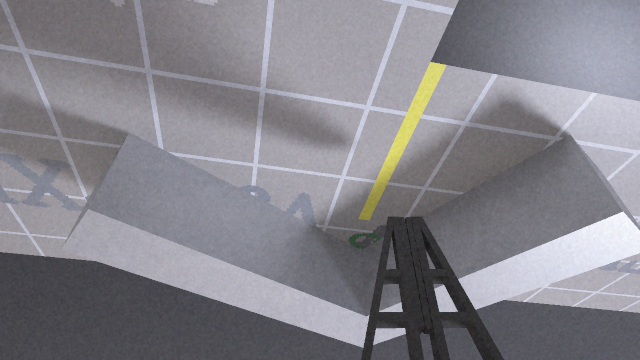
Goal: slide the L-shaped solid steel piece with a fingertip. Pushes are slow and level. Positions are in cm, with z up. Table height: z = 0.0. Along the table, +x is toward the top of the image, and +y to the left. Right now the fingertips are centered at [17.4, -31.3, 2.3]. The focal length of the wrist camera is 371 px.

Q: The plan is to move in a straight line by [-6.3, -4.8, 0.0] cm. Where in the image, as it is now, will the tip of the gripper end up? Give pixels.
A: [489, 306]

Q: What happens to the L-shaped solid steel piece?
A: It slides, and turns clockwise by about 30° (seen from above).
